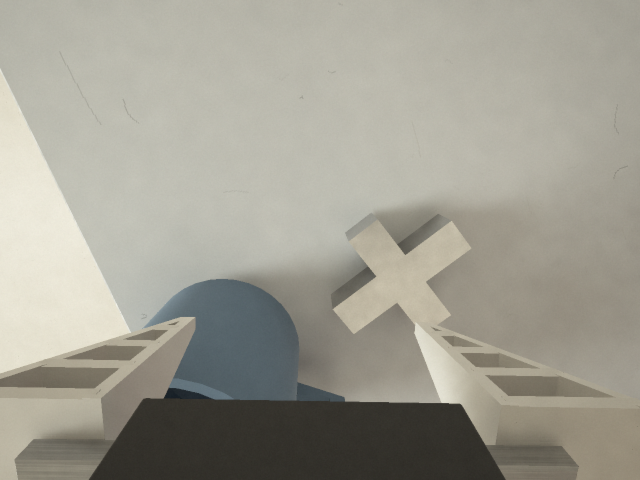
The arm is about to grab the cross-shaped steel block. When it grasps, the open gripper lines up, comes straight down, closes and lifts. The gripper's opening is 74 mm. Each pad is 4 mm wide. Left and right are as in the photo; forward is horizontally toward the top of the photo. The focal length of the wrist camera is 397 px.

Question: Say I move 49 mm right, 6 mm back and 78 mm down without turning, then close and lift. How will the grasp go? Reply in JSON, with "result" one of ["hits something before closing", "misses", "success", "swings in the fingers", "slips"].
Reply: {"result": "success"}

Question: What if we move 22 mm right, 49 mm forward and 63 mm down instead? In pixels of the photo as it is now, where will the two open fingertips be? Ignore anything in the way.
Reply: (275, 165) and (433, 170)

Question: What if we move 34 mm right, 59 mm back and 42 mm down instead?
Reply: (301, 398) and (456, 401)

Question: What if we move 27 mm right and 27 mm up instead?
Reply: (269, 364) and (538, 369)

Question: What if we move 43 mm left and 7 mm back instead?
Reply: (67, 342) and (288, 346)
